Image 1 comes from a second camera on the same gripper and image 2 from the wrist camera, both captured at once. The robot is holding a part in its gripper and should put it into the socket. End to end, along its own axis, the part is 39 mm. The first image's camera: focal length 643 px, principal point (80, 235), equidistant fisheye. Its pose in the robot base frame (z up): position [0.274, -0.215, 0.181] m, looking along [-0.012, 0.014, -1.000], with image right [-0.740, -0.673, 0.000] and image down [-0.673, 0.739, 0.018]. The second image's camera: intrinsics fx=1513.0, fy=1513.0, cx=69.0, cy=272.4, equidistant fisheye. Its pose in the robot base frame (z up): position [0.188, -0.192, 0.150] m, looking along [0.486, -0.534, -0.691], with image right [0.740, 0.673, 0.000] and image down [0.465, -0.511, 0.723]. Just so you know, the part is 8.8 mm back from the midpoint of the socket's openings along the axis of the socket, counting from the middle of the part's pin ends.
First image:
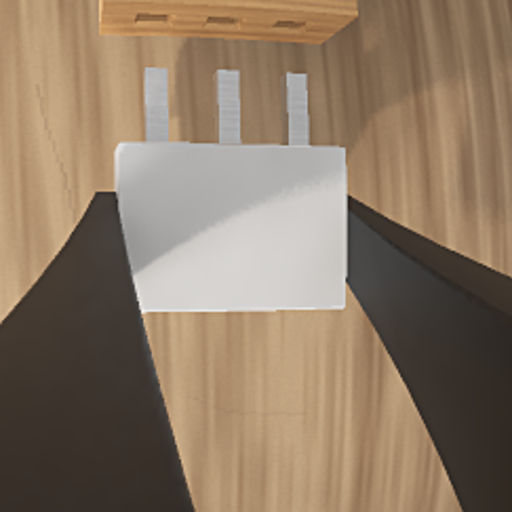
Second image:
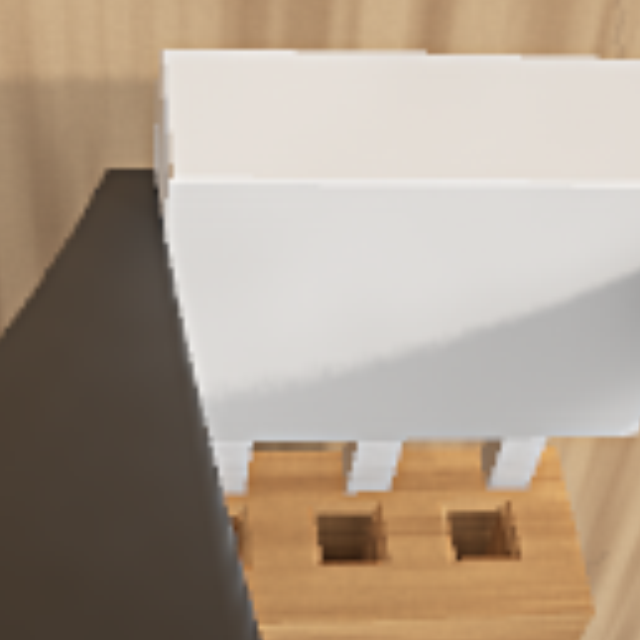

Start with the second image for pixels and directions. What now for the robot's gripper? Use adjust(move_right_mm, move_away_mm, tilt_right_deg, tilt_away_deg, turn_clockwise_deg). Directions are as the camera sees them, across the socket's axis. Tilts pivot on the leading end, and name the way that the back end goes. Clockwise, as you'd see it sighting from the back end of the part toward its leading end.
adjust(-0.1, 0.0, 0, 0, 0)
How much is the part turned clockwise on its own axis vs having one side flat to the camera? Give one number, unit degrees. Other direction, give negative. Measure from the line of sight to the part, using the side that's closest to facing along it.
-19
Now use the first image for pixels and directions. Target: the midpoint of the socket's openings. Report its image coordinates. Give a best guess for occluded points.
(224, 23)
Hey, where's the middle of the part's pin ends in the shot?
(225, 72)
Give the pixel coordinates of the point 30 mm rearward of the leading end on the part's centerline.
(228, 251)
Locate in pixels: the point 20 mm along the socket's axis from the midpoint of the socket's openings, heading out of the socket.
(227, 138)
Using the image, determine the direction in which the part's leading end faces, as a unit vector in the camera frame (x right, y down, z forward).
[0.00, -1.00, -0.02]
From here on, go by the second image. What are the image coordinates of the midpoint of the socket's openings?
(348, 533)
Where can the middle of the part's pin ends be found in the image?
(364, 474)
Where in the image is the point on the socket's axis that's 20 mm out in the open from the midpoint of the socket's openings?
(385, 388)
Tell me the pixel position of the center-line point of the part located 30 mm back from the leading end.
(427, 214)
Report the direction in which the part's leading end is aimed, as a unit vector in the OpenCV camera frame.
[0.00, 0.69, 0.72]
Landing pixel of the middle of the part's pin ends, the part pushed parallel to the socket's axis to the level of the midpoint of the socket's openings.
(349, 533)
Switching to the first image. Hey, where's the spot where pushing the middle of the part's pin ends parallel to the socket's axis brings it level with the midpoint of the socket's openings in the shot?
(223, 23)
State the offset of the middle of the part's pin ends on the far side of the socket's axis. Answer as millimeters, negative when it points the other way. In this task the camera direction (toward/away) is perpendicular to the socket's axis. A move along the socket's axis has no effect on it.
-0.1
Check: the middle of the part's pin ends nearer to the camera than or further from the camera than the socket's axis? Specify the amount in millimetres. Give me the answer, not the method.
nearer, 0.1 mm
